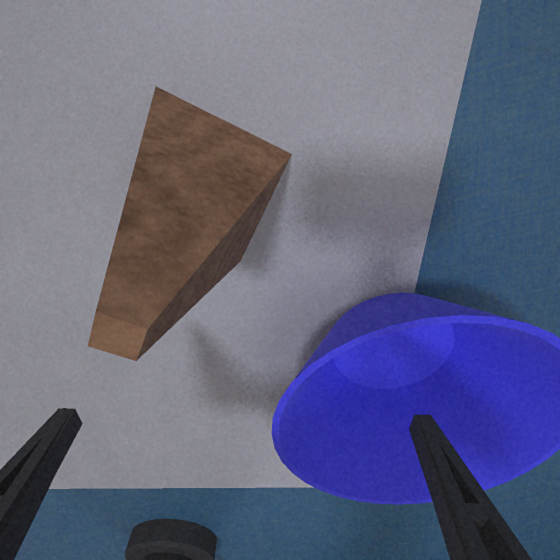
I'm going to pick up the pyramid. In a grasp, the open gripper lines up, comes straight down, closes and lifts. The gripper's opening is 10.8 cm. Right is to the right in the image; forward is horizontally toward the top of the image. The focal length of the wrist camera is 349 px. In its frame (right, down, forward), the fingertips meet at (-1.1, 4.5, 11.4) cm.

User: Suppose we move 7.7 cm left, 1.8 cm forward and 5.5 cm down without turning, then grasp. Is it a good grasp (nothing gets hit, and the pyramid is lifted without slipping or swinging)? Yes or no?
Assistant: No

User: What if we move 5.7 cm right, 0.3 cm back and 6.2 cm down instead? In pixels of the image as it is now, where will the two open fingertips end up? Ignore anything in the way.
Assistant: (263, 306) and (489, 310)

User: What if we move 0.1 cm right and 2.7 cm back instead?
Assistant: (106, 461) and (399, 465)

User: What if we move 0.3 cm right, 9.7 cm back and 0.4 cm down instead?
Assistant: (153, 531) and (374, 534)

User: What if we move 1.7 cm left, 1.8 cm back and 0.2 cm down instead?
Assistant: (48, 442) and (350, 447)
